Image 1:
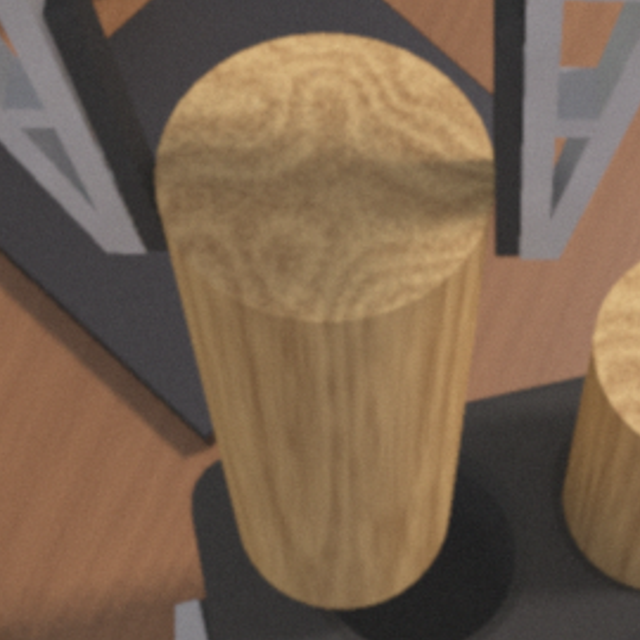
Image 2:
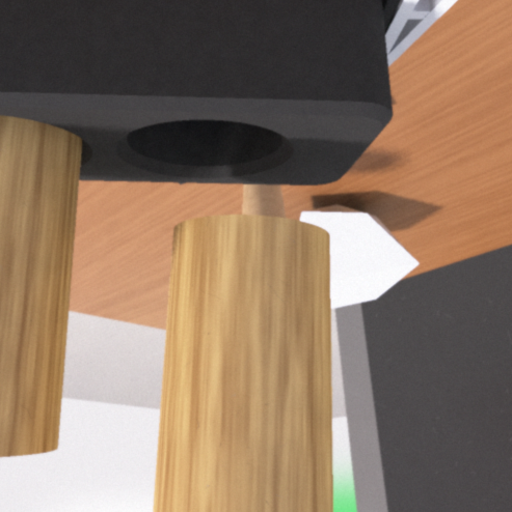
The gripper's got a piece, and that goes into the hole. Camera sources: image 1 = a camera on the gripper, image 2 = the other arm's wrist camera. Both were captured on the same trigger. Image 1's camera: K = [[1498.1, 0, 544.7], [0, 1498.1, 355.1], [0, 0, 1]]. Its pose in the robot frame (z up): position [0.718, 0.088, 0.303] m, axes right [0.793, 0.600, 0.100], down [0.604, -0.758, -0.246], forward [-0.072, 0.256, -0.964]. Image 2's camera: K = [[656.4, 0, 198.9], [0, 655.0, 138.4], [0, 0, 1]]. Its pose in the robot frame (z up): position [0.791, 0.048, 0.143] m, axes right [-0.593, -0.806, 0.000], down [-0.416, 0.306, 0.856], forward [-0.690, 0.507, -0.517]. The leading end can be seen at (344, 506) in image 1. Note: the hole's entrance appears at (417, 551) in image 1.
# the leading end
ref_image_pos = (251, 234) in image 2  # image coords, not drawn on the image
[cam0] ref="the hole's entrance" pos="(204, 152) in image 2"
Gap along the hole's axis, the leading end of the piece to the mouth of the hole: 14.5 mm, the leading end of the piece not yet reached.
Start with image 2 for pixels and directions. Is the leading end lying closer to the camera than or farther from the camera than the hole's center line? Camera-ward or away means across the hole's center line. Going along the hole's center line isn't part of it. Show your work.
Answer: Image 2: leading end at (251, 234), hole at (204, 152)
Image 1: leading end at (344, 506), hole at (417, 551)
Let g be the gap along the axis, d the offset away from image 2's camera, and s the offset to the right in image 2
s ≈ 8.7 mm
In image 2 it looks 15.2 mm out along the axis: 0.95 g + 0.33 d - 0.01 s = 15.2
In image 1 it looks 7.0 mm out along the axis: 0.3 g + 0.93 d - 0.23 s = 7.0
Solving: g = 14.3 mm, d = 5.1 mm
Answer: Farther
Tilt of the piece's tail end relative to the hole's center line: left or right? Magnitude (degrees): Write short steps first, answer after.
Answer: Leading end at (251, 234)
30 mm back along its center line: (245, 407)
If it were straight, that would be at (253, 407)
The difference has a component of 8.3 px left
At about 5.88 px/mm, that's 8.3 / 5.88 = 1.4 mm
Its tail end leans asin(1.4 / 30) = 3° that way, so its leading end points right
Answer: 3° left
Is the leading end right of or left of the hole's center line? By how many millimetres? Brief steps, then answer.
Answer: Leading end at (251, 234), hole at (204, 152)
Gap along the axis ≈ 14.5 mm
Pushed straight in, it lands at (250, 160)
Its miss has a component of 45.6 px right
Scale that way ≈ 5.24 px/mm
Offset = 45.6 / 5.24 = 8.7 mm
Answer: 8.7 mm right
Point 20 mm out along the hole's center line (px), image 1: (413, 506)
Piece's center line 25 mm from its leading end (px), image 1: (340, 439)
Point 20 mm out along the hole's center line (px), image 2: (203, 259)
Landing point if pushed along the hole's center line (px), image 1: (350, 539)
